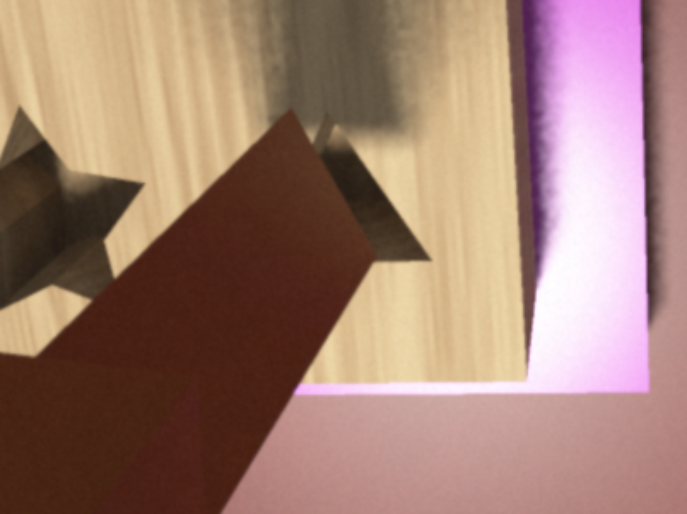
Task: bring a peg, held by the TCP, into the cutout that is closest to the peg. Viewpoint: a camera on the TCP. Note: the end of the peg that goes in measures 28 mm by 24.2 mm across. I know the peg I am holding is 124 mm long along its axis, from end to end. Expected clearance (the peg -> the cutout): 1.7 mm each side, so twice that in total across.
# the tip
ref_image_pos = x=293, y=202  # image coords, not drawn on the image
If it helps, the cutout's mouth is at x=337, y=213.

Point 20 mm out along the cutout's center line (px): x=315, y=252
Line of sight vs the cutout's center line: 22 degrees
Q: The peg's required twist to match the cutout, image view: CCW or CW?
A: CCW
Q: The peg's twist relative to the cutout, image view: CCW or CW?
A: CW
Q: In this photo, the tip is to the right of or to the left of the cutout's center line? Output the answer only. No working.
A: Left
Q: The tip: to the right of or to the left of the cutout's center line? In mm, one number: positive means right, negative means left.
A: -1.8
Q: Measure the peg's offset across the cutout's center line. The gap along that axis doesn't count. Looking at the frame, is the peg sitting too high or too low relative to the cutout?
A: Too high
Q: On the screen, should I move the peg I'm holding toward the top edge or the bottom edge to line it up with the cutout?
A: bottom
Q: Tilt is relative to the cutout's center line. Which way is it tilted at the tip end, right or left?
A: right
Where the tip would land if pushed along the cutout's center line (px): x=327, y=154
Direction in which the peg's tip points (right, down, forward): [0.23, -0.37, 0.90]
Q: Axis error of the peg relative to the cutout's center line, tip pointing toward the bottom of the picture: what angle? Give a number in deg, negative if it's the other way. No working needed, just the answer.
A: -3
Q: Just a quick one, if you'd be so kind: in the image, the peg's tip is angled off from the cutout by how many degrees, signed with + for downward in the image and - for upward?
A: -3°
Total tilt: 6 degrees
